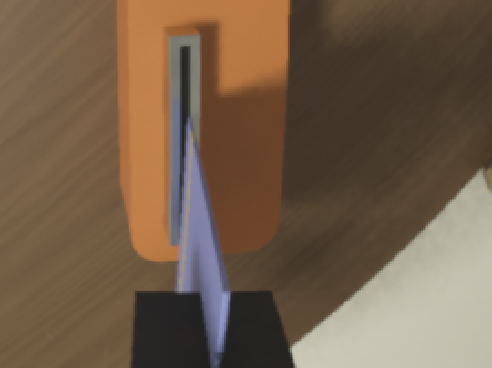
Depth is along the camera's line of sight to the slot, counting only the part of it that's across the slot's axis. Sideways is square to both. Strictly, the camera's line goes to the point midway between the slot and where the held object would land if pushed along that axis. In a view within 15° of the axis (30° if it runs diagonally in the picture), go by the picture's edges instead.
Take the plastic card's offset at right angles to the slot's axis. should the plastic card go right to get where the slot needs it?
yes

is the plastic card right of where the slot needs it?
no

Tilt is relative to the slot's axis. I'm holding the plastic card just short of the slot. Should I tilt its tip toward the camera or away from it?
Toward the camera.

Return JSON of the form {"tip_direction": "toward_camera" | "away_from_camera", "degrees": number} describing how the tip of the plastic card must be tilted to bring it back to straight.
{"tip_direction": "toward_camera", "degrees": 7}

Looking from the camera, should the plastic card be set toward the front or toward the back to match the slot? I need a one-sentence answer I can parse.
It should be set toward the front.

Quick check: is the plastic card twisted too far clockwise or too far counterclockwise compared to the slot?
clockwise

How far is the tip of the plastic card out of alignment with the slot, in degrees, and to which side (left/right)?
5 degrees, right
